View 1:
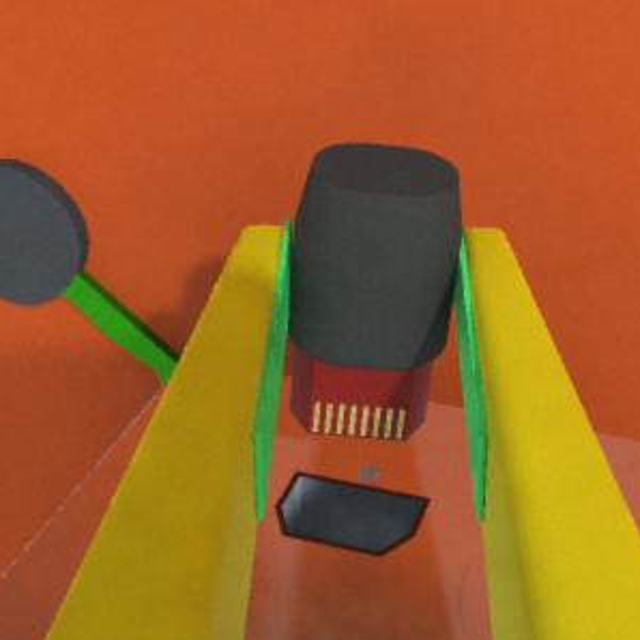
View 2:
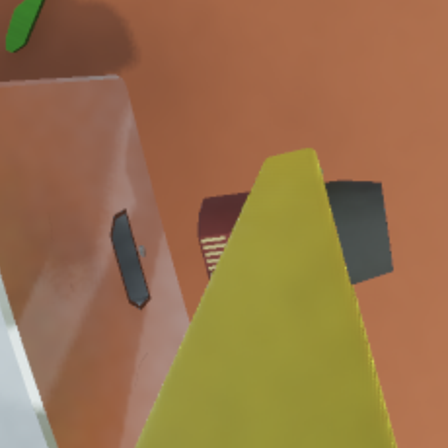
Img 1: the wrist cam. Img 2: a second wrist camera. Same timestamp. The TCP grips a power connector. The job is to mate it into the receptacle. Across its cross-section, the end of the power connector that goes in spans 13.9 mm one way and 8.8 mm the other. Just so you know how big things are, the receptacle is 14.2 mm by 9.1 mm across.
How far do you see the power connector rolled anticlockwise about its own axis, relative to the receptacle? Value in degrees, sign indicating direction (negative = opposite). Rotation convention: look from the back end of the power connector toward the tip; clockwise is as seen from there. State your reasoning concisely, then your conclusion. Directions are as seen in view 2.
Across its tip, its midline runs from (198, 211) to (218, 287)
Matched to the receptacle, that would run from (201, 206) to (216, 293)
So it's rolled about 17° anticlockwise
Final answer: 17

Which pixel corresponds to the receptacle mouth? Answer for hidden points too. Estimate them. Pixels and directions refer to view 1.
(347, 514)

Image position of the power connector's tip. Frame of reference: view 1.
(357, 412)

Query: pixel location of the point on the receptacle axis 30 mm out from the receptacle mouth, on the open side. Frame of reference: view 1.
(349, 265)

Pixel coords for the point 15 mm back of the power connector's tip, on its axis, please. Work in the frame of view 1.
(372, 286)

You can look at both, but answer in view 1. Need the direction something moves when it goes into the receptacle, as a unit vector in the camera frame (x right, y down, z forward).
[-0.02, 0.92, 0.39]

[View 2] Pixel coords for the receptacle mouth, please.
(129, 261)

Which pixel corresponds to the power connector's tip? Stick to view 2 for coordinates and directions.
(208, 250)

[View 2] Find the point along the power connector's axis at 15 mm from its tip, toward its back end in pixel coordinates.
(304, 238)

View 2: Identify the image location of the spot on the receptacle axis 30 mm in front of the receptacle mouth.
(313, 220)

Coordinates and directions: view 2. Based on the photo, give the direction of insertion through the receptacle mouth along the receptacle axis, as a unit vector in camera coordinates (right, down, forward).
[-0.97, 0.23, 0.07]

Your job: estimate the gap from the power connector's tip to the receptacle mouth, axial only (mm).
13.1

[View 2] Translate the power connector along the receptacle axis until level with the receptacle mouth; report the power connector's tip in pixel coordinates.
(130, 267)

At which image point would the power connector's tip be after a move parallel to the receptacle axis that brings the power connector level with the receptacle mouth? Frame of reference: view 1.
(356, 515)

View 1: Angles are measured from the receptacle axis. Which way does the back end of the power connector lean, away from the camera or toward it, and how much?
Toward the camera, 2 degrees.

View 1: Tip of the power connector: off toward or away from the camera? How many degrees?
Away, 2°
